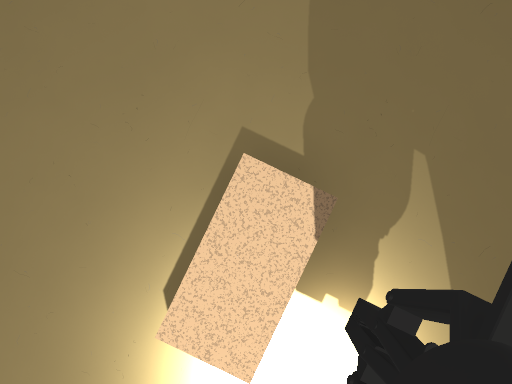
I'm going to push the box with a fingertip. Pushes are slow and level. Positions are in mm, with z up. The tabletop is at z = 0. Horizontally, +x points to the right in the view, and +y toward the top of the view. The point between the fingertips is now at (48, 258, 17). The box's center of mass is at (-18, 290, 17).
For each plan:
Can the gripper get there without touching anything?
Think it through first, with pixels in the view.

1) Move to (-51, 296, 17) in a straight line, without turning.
Path of the gripper's tip: (362, 318) to (191, 252)
Height above the table: 17 mm to 17 mm
After 39 mm, a finger hits the box at (290, 285).
Answer: No.
